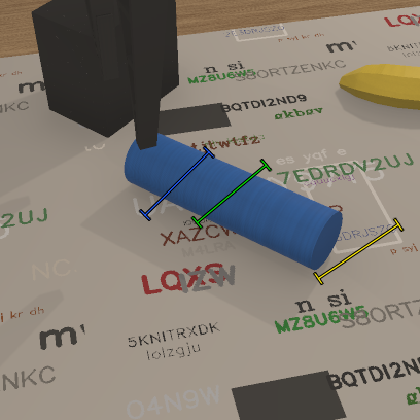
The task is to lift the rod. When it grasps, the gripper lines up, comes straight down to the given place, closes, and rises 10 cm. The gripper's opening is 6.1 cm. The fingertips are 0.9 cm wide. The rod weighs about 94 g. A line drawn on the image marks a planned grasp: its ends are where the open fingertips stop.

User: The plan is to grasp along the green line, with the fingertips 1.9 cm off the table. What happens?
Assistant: It's held firmly, and lifts cleanly.
